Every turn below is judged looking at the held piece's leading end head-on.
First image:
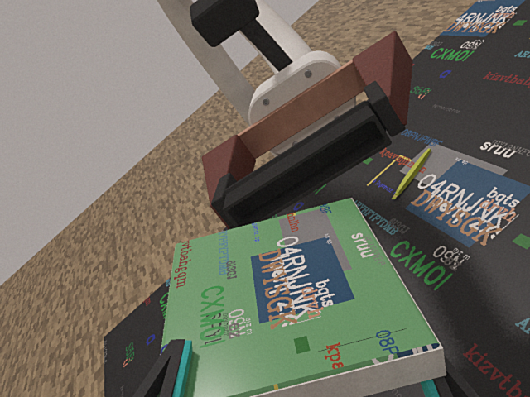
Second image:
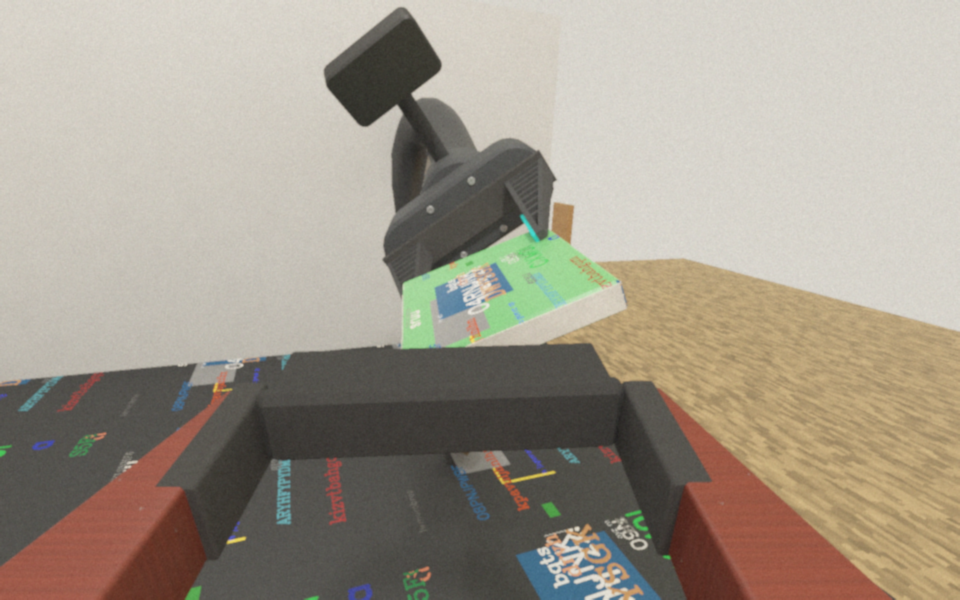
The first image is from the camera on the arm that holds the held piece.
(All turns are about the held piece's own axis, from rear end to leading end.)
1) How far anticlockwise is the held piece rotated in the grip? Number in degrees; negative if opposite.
-13.7

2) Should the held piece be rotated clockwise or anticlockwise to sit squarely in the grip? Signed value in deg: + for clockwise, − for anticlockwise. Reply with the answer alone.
-13.7
